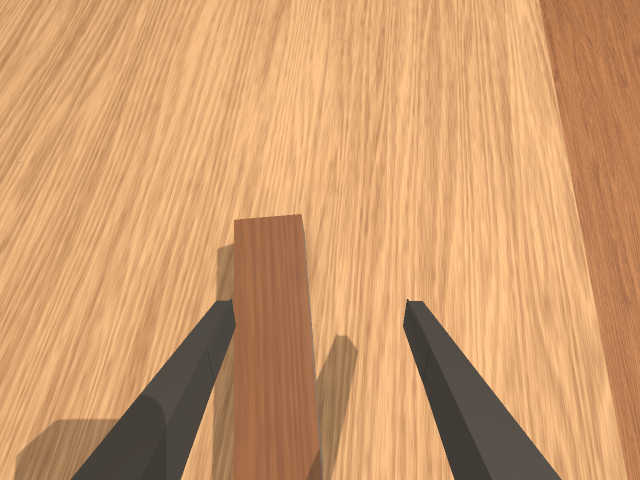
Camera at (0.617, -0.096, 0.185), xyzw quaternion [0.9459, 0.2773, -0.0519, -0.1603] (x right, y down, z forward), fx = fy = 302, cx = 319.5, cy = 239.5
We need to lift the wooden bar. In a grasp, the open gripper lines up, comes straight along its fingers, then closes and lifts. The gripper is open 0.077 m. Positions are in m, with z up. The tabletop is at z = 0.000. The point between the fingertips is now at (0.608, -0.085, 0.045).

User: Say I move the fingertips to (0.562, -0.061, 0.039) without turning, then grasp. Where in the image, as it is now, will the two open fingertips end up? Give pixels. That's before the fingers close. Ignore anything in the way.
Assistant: (196, 225) and (344, 225)

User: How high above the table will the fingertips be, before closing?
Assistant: 0.039 m

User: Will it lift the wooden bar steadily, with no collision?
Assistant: No

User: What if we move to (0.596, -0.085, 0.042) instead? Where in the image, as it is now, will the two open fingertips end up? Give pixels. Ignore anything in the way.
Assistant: (215, 299) and (380, 299)

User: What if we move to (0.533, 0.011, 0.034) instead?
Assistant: (239, 115) and (363, 114)
